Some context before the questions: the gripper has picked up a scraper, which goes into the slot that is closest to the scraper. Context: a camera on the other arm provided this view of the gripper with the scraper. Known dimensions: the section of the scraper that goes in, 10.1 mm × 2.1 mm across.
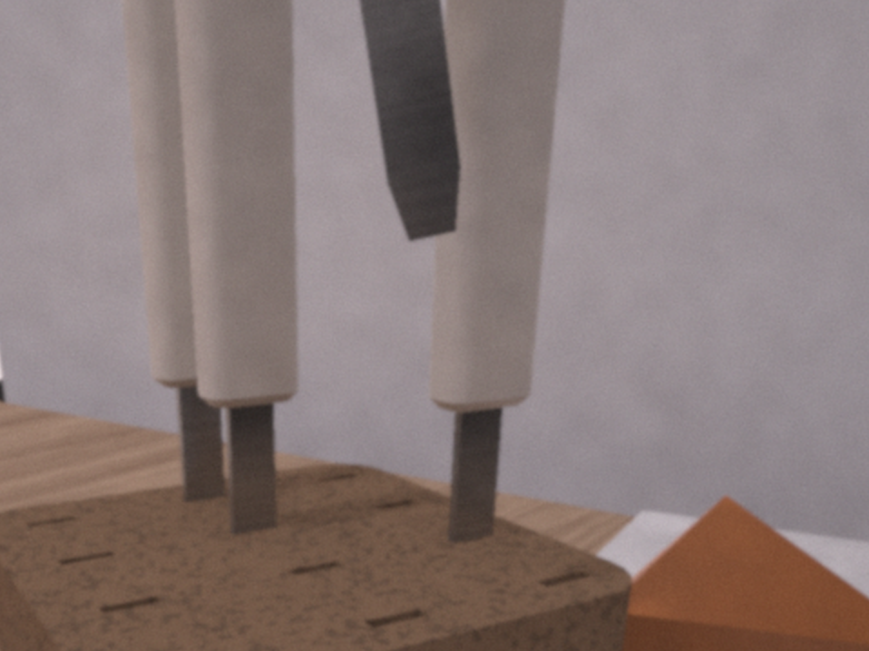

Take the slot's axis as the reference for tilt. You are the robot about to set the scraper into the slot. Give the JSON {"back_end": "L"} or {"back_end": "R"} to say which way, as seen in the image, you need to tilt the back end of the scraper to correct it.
{"back_end": "R"}
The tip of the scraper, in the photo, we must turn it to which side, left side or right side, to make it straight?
left
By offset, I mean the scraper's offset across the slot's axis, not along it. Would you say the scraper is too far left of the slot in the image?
No
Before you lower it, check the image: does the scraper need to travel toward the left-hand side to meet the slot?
Yes
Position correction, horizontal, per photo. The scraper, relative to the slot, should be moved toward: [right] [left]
Left
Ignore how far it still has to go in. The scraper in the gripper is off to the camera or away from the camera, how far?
Away from the camera, 2.0 mm.
